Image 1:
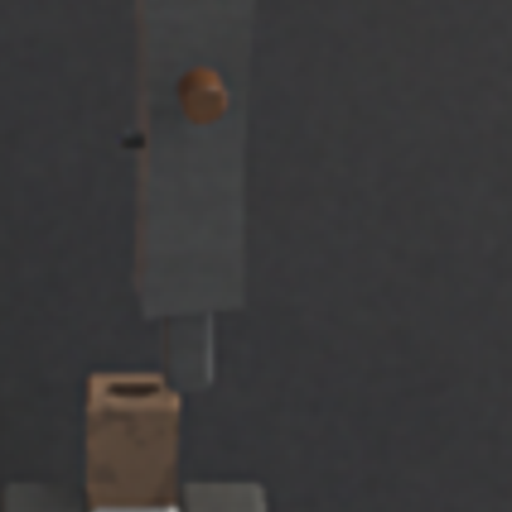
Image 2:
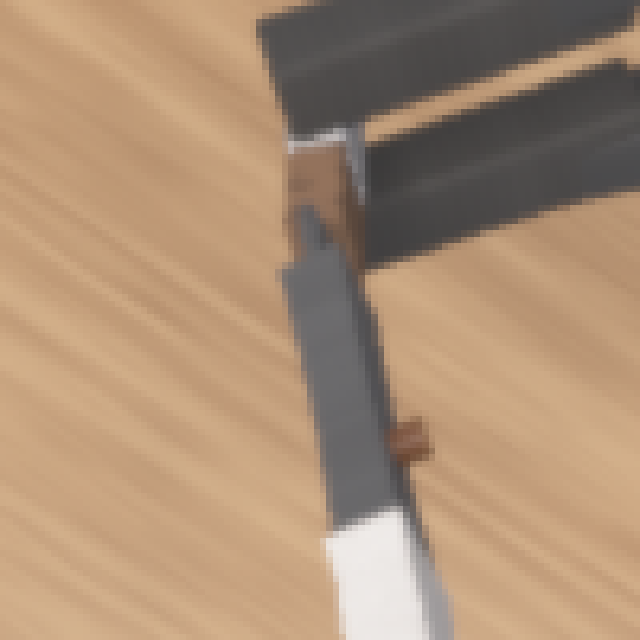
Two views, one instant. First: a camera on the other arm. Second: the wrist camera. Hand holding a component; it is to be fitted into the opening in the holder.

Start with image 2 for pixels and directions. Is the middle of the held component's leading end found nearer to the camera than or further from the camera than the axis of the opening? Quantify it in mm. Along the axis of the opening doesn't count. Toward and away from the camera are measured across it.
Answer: 4.1 mm nearer
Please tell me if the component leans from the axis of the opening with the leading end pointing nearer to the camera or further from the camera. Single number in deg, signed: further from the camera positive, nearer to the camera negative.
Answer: 2
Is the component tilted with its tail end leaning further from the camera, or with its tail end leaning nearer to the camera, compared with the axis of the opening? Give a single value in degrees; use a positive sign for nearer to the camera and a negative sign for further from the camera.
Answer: 2
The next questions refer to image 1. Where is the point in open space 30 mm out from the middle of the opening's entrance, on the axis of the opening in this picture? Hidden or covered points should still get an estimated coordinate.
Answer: (132, 7)
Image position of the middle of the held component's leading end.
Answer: (187, 386)
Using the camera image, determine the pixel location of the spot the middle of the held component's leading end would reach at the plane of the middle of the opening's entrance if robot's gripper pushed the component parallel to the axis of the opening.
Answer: (186, 389)
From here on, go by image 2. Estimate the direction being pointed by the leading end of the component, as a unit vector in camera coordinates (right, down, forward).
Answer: [-0.16, -0.77, 0.62]
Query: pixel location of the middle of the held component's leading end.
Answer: (311, 219)
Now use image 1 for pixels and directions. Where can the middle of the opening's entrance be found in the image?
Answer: (132, 388)
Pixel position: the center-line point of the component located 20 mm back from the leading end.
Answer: (190, 162)
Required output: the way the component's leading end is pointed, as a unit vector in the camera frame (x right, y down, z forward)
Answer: [0.01, 0.72, 0.69]
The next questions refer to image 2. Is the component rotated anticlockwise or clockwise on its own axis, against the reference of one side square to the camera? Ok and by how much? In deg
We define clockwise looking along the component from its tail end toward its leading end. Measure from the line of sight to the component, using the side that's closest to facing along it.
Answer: Can't tell exactly from this view: somewhere between 15 degrees clockwise and 23 degrees anticlockwise. A closer look or another angle would help.
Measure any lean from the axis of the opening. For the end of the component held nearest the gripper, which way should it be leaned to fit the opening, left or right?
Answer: left
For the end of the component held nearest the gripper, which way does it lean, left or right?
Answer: right
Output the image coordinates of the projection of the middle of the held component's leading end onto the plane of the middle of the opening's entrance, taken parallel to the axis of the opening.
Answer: (311, 217)
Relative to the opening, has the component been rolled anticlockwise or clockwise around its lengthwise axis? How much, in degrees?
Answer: Unclear from this view: somewhere between 4 degrees anticlockwise and 35 degrees anticlockwise. I'd look again from closer, or from another side.
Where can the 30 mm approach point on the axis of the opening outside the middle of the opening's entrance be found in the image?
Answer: (320, 542)
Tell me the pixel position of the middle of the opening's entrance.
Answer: (324, 260)
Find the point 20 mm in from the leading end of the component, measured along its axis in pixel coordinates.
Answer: (350, 394)
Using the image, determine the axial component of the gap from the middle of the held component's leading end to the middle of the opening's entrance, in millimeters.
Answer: 0.3
